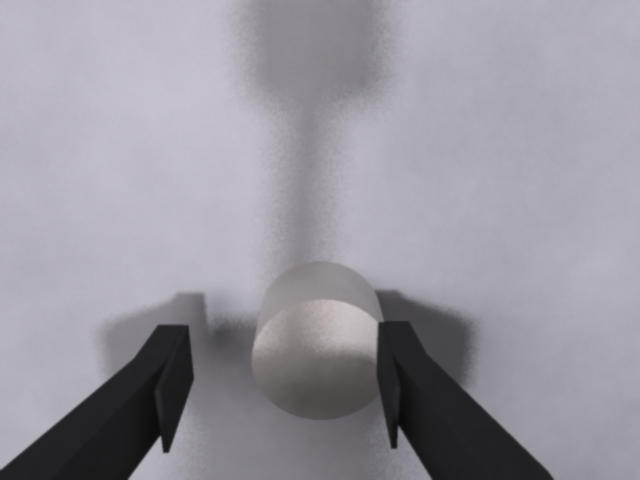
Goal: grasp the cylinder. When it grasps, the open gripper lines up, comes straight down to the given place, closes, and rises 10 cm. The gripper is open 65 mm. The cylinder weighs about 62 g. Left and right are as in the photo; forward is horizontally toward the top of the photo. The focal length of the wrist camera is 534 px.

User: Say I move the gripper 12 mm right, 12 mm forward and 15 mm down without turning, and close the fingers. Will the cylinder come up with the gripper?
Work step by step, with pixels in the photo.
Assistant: Open fingertips: [231, 301] and [406, 298]
Their height above the table: 21 mm
Way in: clear.
The fingers overlap it by 13 mm from their tips.
Width at the pads: 47 mm
Once gripped, the pads press on it about 20° from head-on.
Weight: about 62 g
Center of mass: [321, 337], 17 mm horizontally from the middle of where it's gripped
The pads can hold that.
Answer: Yes.
